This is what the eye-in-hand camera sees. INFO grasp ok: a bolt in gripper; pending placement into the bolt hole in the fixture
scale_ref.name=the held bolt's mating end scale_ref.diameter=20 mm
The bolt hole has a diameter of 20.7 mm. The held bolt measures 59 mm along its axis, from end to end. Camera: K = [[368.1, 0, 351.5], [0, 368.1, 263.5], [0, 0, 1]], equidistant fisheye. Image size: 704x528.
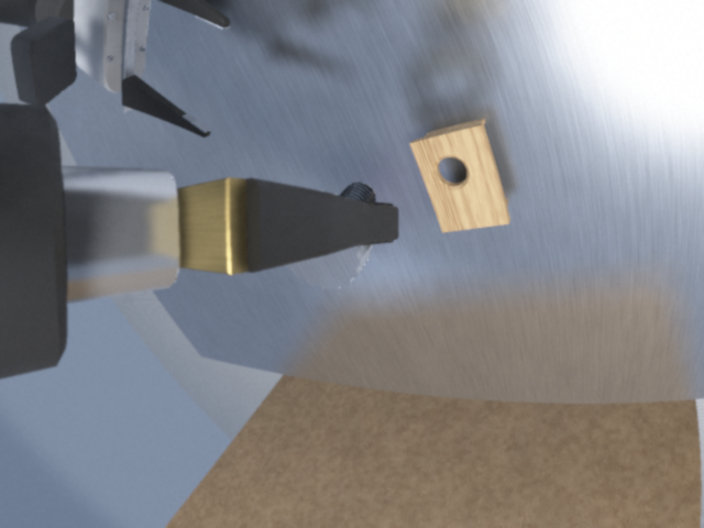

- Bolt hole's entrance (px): [451, 173]
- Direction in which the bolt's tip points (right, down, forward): [0.40, -0.57, 0.71]
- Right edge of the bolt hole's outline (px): [466, 176]
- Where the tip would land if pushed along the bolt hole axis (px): [390, 167]
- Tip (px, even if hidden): [361, 195]
